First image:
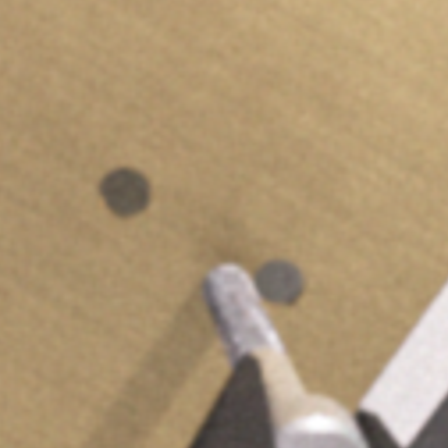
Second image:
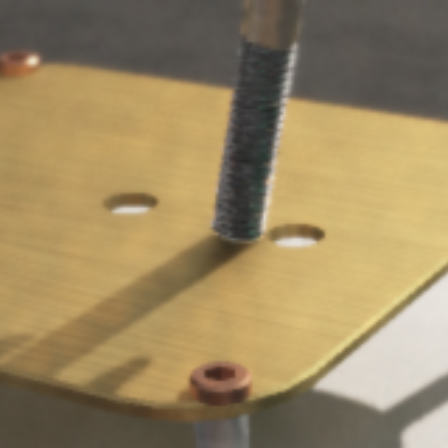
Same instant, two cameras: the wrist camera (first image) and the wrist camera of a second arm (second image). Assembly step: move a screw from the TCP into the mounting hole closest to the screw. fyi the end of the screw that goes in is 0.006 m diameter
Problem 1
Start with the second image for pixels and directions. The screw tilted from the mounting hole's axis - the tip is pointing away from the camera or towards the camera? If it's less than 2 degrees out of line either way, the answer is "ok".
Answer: Away
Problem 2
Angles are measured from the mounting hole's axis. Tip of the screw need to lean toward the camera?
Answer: Yes
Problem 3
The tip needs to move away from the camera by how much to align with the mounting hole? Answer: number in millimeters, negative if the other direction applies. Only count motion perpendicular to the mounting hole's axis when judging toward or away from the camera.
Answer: 0.3
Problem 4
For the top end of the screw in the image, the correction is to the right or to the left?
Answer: left
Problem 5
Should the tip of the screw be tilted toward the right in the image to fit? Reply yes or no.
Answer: yes
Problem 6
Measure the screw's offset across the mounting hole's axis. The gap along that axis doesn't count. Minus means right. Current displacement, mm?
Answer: 6.4 mm
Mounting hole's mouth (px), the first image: [278, 284]
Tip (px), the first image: [225, 287]
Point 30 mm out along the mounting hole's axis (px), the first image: [295, 383]
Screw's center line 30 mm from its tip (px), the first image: [281, 411]
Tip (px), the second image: [237, 231]
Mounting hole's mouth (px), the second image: [295, 234]
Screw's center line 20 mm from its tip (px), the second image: [266, 52]
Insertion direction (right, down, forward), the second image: [0.04, 0.81, 0.58]
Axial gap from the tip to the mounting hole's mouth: 0.7 mm
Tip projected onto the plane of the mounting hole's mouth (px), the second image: [237, 237]
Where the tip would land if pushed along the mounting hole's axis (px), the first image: [225, 285]
